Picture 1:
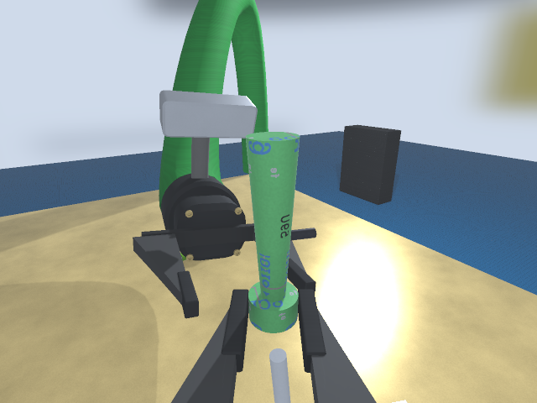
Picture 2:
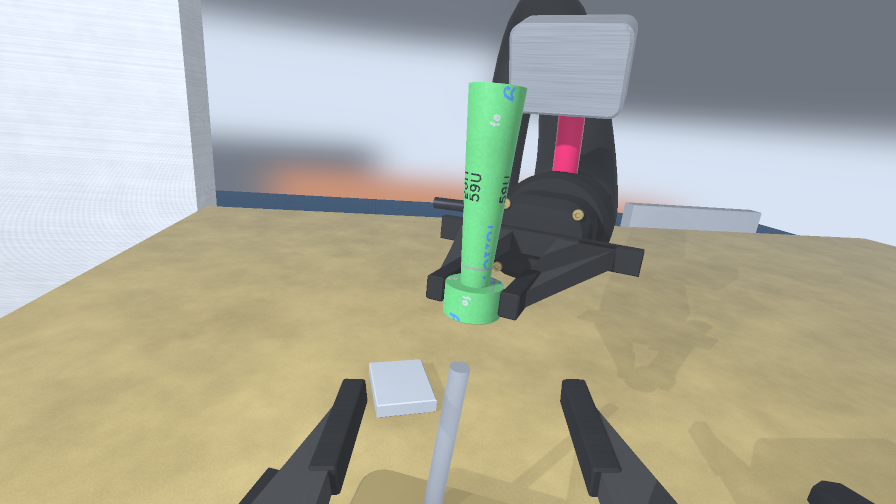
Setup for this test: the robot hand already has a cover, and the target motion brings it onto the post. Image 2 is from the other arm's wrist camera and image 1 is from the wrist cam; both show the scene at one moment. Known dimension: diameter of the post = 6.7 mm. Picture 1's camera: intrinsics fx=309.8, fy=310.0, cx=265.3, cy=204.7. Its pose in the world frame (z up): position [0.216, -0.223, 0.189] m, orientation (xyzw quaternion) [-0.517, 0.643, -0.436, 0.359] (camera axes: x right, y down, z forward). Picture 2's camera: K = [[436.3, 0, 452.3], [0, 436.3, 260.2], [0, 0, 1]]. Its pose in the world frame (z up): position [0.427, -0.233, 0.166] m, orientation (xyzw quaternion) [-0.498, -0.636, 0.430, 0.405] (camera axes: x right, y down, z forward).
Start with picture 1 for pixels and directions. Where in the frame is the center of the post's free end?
(277, 355)
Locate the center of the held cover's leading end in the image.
(273, 315)
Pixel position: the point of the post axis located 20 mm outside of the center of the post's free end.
(273, 314)
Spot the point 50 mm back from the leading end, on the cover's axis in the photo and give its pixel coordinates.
(272, 185)
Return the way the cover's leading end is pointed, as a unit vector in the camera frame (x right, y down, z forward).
[0.01, 0.92, 0.38]
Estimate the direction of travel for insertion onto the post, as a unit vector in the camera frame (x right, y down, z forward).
[0.09, 0.92, 0.38]
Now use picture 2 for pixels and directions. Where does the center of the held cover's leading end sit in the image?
(471, 312)
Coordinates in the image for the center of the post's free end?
(460, 367)
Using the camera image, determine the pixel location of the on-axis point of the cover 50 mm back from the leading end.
(491, 144)
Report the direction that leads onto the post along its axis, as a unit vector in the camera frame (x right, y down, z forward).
[-0.17, 0.93, 0.31]
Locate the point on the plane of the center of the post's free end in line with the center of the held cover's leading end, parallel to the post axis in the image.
(460, 367)
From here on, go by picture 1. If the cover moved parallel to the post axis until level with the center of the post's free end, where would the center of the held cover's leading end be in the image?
(277, 355)
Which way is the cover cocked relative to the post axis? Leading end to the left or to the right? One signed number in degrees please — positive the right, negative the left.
-4
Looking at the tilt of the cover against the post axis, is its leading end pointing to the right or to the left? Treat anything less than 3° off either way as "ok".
Left
